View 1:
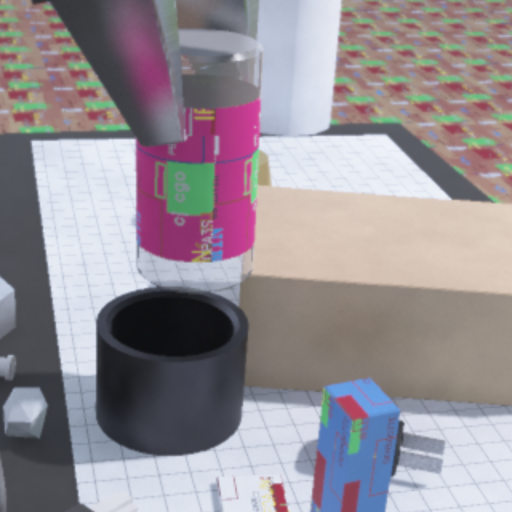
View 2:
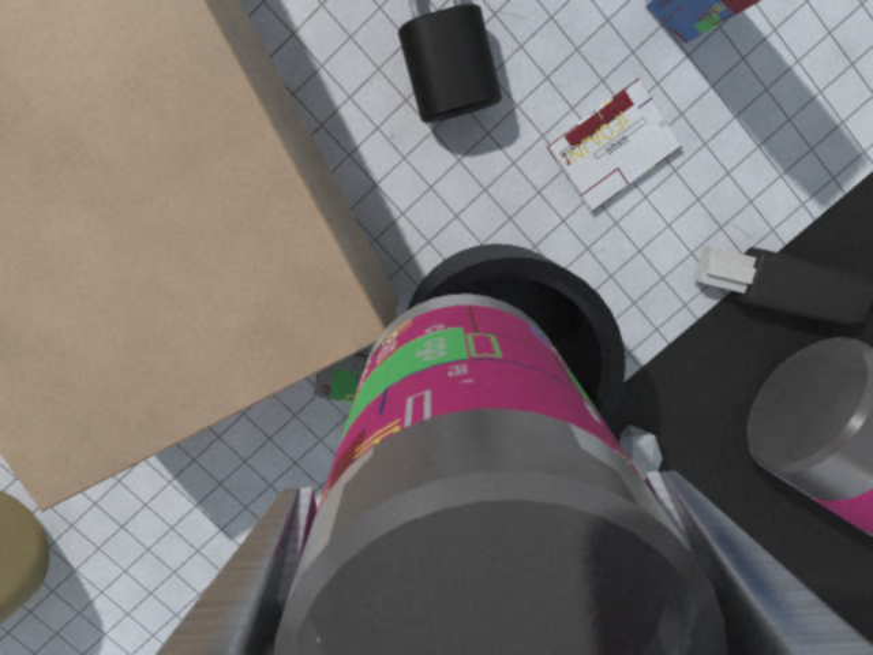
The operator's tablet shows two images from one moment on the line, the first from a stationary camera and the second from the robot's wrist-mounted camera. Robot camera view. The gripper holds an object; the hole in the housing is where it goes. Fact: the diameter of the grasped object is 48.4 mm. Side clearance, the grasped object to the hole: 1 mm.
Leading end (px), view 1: (194, 269)
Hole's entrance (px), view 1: (173, 321)
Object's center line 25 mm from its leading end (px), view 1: (196, 213)
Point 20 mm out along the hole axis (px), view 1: (174, 278)
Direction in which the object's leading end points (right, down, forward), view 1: [-0.05, 0.92, 0.39]
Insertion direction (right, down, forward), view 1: [-0.07, 0.91, 0.41]
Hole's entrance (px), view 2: (511, 371)
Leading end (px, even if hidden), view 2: (462, 390)
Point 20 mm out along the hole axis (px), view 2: (522, 393)
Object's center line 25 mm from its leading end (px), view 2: (467, 429)
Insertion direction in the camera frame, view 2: [-0.03, -0.21, 0.98]
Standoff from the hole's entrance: 18.4 mm
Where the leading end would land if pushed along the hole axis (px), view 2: (458, 369)
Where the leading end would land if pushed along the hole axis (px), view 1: (193, 308)
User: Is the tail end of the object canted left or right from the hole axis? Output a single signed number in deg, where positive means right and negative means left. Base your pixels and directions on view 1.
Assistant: -1
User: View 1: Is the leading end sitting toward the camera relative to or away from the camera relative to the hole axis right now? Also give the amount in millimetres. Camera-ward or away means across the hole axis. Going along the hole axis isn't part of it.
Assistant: 12.0 mm away
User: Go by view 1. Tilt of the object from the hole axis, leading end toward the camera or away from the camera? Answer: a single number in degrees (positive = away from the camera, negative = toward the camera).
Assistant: -1
